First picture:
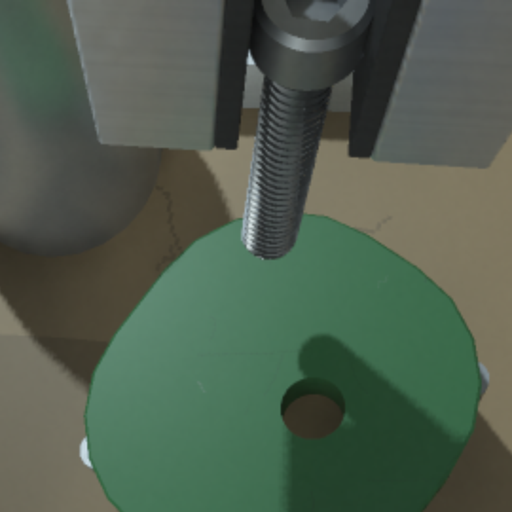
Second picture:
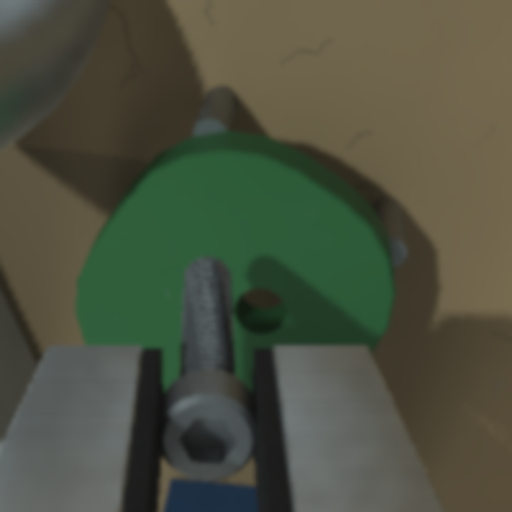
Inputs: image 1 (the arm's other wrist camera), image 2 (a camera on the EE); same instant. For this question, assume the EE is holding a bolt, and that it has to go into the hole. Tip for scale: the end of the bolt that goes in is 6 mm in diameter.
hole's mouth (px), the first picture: [312, 408]
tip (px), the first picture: [269, 235]
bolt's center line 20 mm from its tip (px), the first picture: [288, 133]
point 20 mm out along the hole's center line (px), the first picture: [311, 359]
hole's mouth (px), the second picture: [260, 311]
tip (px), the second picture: [207, 277]
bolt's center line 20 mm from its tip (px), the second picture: [207, 347]
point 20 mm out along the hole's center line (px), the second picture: [248, 386]
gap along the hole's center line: 17.3 mm
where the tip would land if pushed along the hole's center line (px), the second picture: [222, 220]
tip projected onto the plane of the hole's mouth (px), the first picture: [274, 291]

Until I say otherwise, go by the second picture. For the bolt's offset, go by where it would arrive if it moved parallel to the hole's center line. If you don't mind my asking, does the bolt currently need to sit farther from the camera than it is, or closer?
farther

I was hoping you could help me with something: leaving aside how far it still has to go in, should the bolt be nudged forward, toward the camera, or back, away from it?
back

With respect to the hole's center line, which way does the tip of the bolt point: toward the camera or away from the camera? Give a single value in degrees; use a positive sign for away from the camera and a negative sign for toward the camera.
6

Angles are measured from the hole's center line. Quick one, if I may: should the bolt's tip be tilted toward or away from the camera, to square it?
Toward

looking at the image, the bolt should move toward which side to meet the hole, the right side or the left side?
the right side

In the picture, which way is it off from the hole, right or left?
left

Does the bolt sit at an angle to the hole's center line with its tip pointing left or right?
left

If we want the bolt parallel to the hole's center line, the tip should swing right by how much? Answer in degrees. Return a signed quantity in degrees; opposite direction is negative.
6

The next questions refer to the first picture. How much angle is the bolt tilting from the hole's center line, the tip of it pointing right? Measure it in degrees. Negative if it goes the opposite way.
-7

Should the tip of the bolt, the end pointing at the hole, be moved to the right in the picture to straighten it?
Yes
